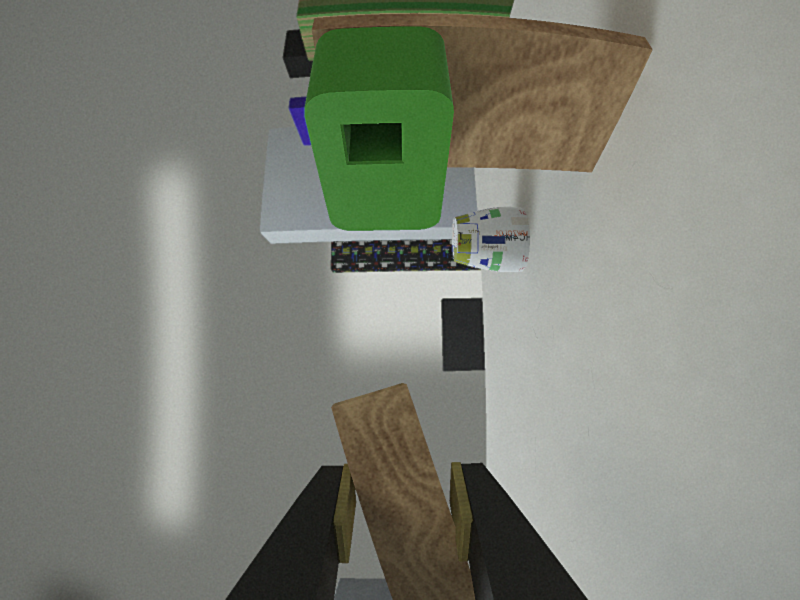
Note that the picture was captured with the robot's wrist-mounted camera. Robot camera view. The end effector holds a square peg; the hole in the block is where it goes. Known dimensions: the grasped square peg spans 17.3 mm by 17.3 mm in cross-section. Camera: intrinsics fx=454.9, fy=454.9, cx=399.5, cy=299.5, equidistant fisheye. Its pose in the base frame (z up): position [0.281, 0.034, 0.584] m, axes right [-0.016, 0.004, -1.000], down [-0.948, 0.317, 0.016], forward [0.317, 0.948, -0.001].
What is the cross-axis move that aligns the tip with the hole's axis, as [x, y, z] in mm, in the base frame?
[0.0, -0.1, 0.0]
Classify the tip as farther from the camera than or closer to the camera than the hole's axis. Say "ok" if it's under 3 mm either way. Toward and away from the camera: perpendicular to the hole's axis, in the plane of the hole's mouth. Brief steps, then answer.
Tip at [370, 399], hole at [373, 144]
Gap along the axis ≈ 78.2 mm
Pushed straight in, it lands at [373, 144]
Its miss has a component of 0.2 px farther from the camera
Scale that way ≈ 2.13 px/mm
Offset = 0.2 / 2.13 = 0.1 mm
Answer: ok
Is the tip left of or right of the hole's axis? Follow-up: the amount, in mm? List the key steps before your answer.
Tip at [370, 399], hole at [373, 144]
Gap along the axis ≈ 78.2 mm
Pushed straight in, it lands at [373, 144]
Its miss has a component of 0.1 px left
Scale that way ≈ 3.2 px/mm
Offset = 0.1 / 3.2 = 0.0 mm
Answer: 0.0 mm
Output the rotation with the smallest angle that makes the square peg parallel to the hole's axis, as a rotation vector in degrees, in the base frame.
[-1, 17, 0]
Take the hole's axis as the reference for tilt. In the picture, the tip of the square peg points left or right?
left
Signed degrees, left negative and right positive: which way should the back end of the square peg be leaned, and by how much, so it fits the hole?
-17°
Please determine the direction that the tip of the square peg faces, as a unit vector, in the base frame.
[0.95, 0.07, 0.29]
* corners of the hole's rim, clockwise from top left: [343, 126], [402, 124], [402, 162], [348, 163]
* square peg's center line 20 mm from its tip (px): [396, 480]
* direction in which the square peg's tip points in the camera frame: [-0.31, -0.88, 0.37]
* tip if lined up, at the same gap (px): [370, 399]
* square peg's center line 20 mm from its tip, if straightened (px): [370, 483]
